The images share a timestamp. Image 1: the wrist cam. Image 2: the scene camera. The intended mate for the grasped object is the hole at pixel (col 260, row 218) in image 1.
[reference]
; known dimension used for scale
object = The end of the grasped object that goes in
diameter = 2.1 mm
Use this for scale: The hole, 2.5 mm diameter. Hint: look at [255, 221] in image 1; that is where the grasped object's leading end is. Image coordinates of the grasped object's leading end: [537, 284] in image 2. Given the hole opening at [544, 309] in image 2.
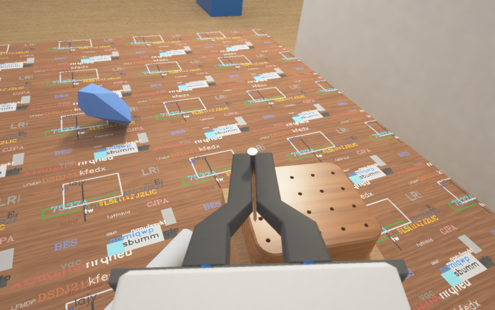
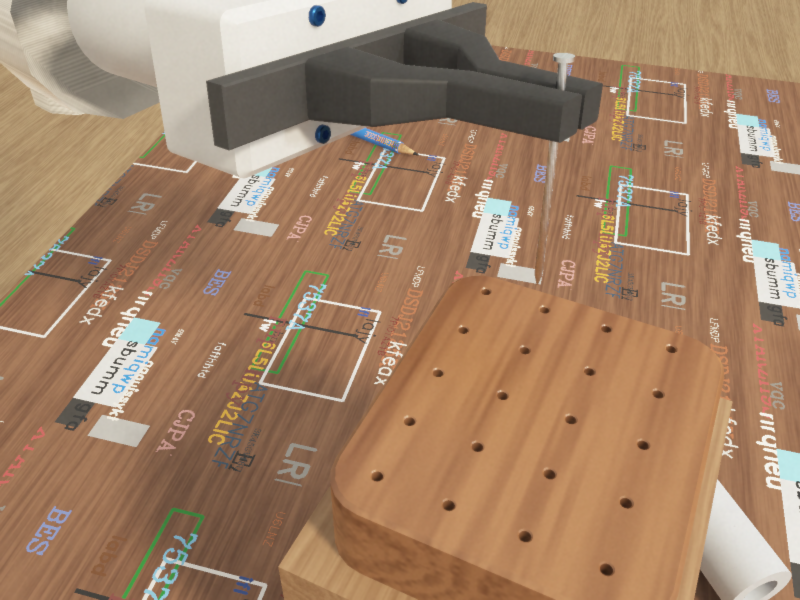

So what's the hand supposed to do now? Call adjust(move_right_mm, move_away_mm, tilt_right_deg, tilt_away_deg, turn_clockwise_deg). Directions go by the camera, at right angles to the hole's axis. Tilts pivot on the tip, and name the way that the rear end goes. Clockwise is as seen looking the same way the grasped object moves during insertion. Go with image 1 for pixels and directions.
adjust(3.0, 5.6, 6, 7, 0)
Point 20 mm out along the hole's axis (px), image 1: [264, 196]
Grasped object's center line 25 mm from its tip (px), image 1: [254, 196]
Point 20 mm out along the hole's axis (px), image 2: [555, 248]
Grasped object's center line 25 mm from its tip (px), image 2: [547, 197]
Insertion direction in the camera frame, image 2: [-0.01, 0.74, 0.67]
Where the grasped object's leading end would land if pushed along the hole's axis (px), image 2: [535, 293]
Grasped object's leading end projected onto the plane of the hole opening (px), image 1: [254, 224]
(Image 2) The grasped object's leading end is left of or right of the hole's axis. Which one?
Left
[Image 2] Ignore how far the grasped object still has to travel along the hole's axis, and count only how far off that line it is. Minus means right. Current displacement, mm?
3.0 mm
